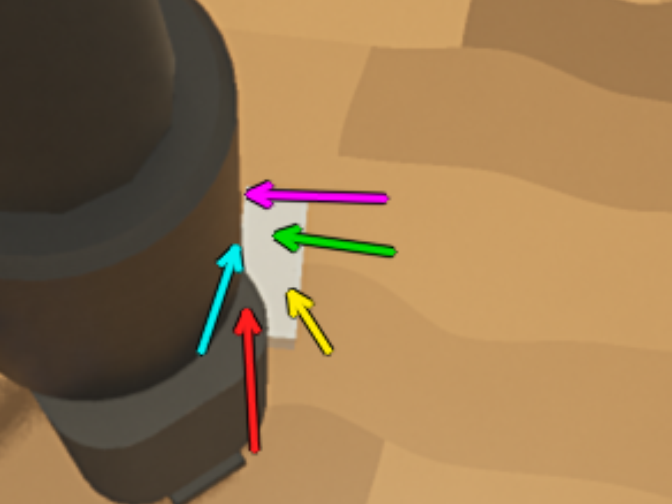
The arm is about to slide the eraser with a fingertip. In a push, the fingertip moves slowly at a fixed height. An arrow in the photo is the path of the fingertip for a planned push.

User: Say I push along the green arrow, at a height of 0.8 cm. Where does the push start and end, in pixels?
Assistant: From [391, 252] to [277, 235]

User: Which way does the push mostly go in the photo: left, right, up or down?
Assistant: left

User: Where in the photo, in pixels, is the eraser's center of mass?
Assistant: [270, 267]

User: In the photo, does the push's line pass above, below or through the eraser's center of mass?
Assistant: Above it

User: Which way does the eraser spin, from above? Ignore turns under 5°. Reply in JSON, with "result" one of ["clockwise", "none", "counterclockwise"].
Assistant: {"result": "counterclockwise"}
